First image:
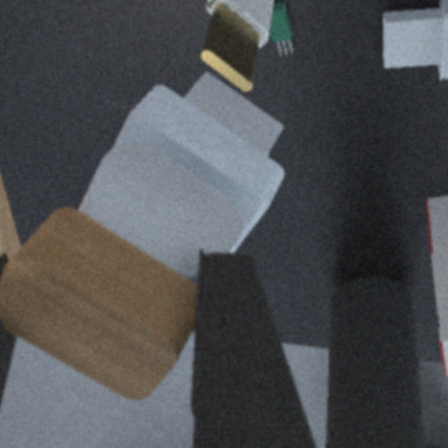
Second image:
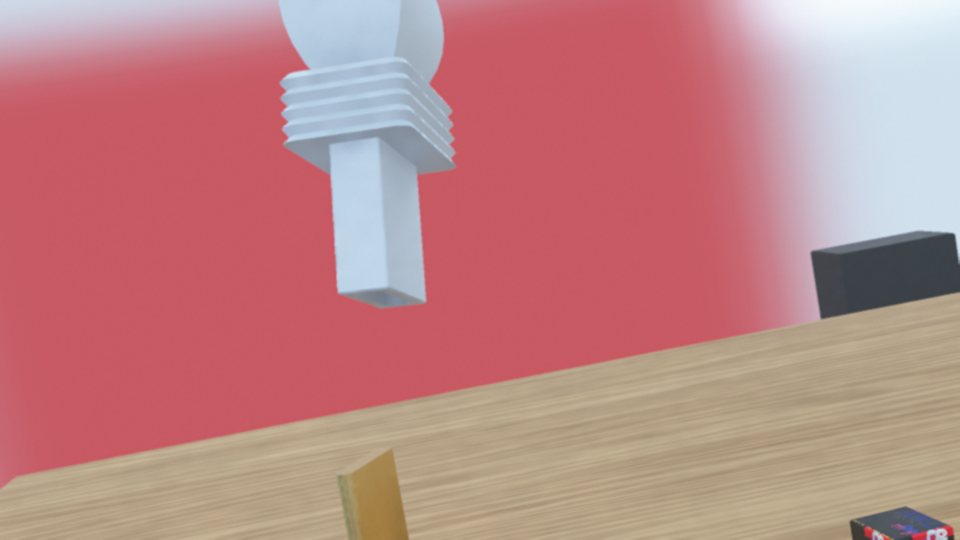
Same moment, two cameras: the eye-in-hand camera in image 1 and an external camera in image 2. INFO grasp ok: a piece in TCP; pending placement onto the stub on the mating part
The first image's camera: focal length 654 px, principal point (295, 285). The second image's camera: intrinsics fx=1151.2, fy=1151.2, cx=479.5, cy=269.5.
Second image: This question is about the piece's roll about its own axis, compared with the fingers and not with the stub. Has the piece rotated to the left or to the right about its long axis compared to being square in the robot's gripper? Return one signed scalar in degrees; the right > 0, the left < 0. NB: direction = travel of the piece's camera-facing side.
-31
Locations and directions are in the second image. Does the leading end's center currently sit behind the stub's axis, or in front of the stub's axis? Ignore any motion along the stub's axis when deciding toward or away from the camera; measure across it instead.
In front
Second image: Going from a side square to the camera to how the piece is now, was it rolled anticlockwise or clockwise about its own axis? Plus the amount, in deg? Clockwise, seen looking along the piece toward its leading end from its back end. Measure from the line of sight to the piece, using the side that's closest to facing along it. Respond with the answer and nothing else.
Clockwise, 17°
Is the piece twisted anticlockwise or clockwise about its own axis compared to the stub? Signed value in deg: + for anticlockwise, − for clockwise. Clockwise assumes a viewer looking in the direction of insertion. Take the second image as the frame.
12
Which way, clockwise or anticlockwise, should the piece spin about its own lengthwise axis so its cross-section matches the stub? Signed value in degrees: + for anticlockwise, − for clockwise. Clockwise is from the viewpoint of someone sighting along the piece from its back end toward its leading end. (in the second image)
-12
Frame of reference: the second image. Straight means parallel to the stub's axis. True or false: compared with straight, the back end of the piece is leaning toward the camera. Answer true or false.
false
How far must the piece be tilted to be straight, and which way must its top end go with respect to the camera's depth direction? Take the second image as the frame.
13 degrees, top end toward the camera
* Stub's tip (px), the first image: (227, 71)
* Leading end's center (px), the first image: (237, 111)
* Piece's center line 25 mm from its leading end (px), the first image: (201, 163)
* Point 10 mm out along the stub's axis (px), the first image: (222, 93)
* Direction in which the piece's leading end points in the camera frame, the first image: [0.25, -0.64, 0.73]
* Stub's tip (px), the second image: (364, 460)
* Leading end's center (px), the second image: (384, 299)
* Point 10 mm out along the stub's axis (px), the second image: (354, 404)
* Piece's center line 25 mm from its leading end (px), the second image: (374, 155)
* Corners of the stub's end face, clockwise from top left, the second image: (332, 475), (378, 447), (395, 446), (350, 474)
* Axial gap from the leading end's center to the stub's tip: 27.4 mm
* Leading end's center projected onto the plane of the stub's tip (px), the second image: (413, 456)
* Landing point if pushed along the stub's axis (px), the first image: (248, 48)
